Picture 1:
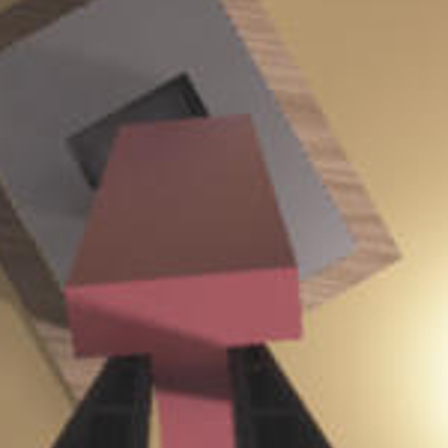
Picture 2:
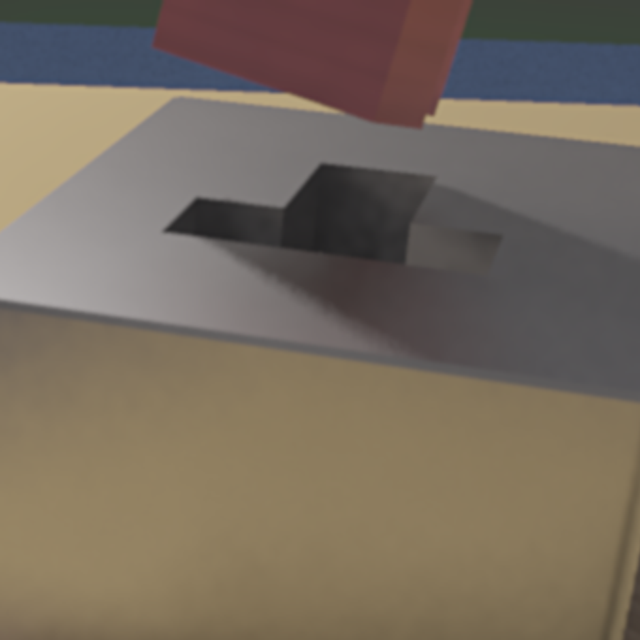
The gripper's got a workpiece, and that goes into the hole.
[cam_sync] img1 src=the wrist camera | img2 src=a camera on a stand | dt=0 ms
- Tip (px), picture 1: (191, 181)
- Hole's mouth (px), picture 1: (159, 166)
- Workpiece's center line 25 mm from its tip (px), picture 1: (191, 205)
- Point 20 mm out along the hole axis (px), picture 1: (161, 166)
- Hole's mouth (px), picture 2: (351, 208)
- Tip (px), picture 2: (332, 95)
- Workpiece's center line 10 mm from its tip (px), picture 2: (352, 27)
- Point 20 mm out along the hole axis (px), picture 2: (365, 70)
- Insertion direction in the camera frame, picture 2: [-0.03, 0.89, 0.46]
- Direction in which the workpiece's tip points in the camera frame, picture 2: [-0.25, 0.91, 0.34]
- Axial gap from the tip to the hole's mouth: 14.0 mm
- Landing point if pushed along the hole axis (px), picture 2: (324, 187)
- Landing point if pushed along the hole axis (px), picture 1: (188, 180)
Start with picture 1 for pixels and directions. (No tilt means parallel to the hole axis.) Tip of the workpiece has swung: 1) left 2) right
2
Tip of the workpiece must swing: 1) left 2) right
1
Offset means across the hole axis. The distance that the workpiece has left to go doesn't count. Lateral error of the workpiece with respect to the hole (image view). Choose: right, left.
Right
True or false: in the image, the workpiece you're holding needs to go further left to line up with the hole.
True
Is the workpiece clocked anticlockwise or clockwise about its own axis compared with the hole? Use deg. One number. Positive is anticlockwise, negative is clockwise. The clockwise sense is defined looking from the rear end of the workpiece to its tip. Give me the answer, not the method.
-24
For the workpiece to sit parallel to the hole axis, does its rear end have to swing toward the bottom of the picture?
No
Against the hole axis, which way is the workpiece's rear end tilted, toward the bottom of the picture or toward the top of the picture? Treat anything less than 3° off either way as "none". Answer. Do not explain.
Down
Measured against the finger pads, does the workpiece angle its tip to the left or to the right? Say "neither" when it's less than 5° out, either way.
neither
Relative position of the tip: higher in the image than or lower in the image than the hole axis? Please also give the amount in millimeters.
4.7 mm lower
